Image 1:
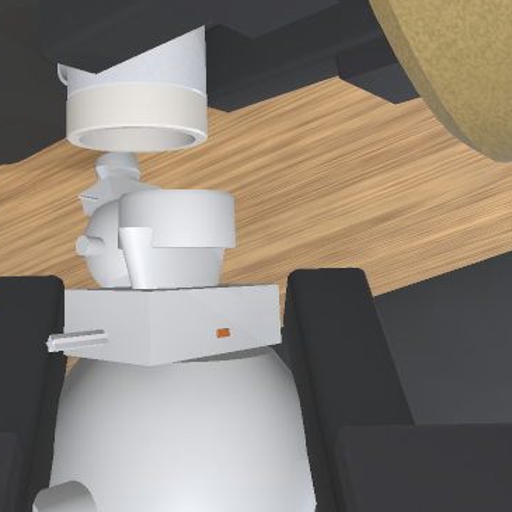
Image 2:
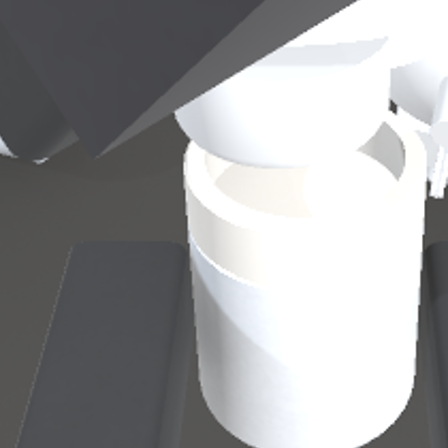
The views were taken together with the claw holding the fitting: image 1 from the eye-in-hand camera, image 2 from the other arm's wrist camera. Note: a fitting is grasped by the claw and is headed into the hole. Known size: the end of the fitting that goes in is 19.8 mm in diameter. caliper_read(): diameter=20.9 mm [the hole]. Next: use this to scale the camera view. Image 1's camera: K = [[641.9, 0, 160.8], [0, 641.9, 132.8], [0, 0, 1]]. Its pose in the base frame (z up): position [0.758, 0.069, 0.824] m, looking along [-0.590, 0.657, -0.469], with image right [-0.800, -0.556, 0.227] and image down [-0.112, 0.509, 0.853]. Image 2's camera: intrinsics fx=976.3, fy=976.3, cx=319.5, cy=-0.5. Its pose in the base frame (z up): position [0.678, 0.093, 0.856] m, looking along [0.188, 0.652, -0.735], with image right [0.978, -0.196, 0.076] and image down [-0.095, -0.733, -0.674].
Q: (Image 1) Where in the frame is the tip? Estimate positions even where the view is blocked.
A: (176, 195)
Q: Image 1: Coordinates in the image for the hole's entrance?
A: (137, 140)
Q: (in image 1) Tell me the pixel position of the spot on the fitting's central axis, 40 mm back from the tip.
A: (180, 446)
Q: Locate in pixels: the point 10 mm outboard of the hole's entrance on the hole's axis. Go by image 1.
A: (137, 196)
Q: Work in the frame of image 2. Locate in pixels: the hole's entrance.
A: (305, 152)
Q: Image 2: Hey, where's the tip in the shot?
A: (282, 107)
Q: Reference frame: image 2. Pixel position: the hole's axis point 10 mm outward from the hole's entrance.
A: (304, 70)
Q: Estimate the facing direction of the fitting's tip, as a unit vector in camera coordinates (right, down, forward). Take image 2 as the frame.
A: [0.00, 0.89, 0.45]
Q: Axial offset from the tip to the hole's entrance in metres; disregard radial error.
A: 0.0103 m
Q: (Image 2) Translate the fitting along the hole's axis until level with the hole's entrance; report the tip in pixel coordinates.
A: (283, 196)
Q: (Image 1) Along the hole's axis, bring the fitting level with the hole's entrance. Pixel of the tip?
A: (175, 136)
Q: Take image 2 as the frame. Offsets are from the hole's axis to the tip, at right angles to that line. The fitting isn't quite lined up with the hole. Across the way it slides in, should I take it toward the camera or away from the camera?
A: away
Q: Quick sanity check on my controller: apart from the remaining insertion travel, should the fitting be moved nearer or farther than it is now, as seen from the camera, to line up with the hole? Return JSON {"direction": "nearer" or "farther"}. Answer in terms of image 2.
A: {"direction": "farther"}
